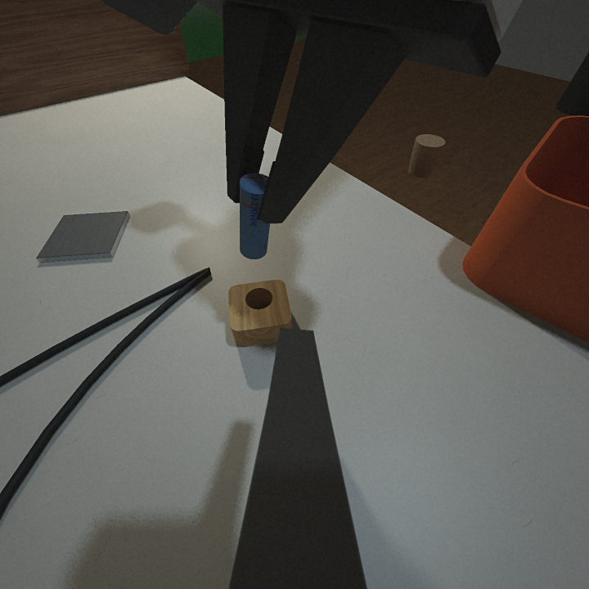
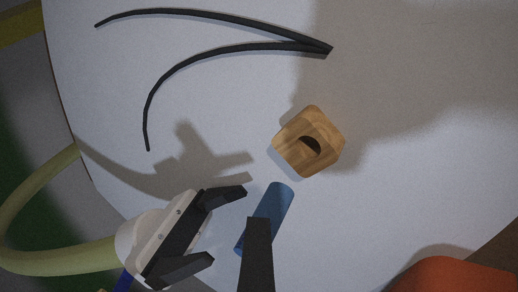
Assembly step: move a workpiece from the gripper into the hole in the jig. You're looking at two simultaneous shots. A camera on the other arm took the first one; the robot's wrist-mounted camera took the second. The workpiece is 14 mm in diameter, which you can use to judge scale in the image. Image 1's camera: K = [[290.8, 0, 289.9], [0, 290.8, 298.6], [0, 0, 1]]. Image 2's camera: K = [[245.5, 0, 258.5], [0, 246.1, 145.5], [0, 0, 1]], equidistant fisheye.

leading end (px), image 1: (253, 249)
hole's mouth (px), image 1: (259, 298)
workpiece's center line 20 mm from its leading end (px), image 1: (255, 218)
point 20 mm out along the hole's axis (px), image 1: (255, 276)
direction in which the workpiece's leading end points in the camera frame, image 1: [-0.14, 0.56, 0.81]
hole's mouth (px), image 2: (308, 147)
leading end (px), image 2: (281, 190)
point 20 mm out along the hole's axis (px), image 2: (295, 166)
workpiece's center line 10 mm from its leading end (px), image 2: (273, 206)
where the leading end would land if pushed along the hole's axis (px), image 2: (309, 149)
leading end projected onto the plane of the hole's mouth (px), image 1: (261, 298)
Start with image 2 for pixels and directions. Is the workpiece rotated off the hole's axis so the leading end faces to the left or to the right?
left
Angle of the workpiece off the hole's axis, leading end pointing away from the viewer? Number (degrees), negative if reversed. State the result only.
-7
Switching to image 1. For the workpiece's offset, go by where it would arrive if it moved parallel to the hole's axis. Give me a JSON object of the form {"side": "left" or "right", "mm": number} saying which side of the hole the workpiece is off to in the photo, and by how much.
{"side": "right", "mm": 1.2}
